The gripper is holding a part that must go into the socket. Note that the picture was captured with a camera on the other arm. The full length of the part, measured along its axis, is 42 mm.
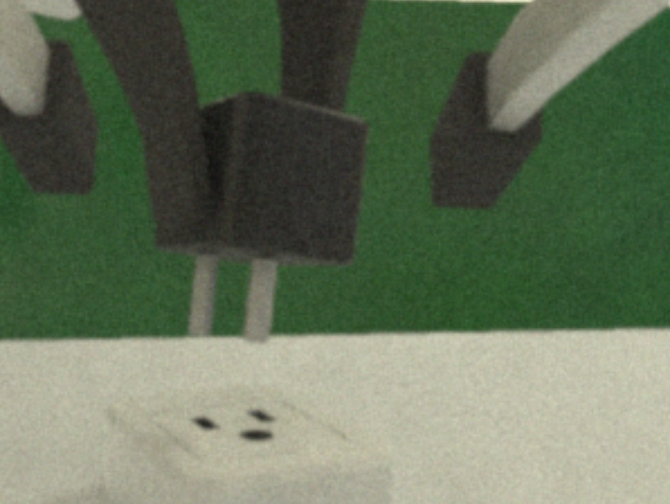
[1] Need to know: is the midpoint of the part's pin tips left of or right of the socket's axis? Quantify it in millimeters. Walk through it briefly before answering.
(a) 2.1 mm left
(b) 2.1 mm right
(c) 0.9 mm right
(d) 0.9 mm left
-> Bottom at [240, 340], socket at [244, 426]
Gap along the axis ≈ 18.1 mm
Pushed straight in, it lands at [239, 429]
Its miss has a component of 4.6 px left
Scale that way ≈ 5.0 px/mm
Offset = 4.6 / 5.0 = 0.9 mm
So: d
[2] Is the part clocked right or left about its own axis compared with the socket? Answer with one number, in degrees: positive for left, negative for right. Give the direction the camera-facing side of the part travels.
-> -4
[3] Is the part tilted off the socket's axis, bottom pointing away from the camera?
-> no
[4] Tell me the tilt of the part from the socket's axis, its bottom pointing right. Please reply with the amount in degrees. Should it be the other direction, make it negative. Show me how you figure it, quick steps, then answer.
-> Bottom at [240, 340]
30 mm back along its center line: [257, 184]
If it were straight, that would be at [241, 181]
The difference has a component of 16.0 px right
At about 5.32 px/mm, that's 16.0 / 5.32 = 3.0 mm
Its back end leans asin(3.0 / 30) = 6° that way, so its bottom points left
So: -6
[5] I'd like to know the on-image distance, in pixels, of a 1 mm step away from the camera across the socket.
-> 1.5
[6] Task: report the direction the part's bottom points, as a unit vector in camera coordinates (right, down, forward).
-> [-0.11, 0.99, 0.06]
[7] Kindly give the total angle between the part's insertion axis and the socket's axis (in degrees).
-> 12
